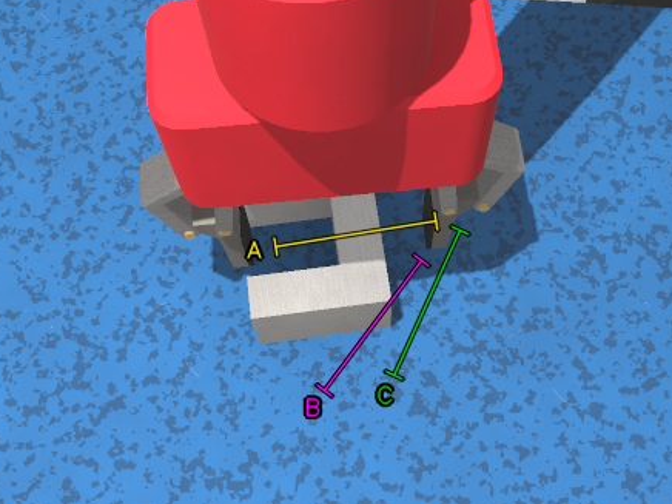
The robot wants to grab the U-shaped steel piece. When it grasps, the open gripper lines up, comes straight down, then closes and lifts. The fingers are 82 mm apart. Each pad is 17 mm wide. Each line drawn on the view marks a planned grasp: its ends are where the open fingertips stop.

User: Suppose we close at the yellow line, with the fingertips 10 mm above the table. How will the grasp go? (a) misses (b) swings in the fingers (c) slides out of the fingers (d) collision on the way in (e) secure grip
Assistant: e
